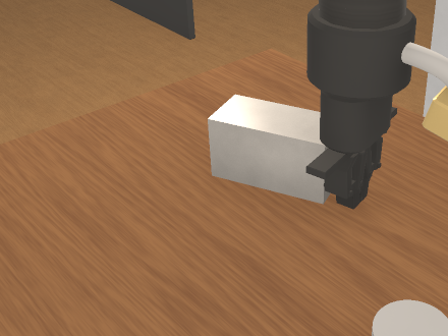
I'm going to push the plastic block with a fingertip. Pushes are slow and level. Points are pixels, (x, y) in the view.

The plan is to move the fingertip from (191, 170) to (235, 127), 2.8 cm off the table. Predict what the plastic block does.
It slides, and turns clockwise by about 50° (seen from above).
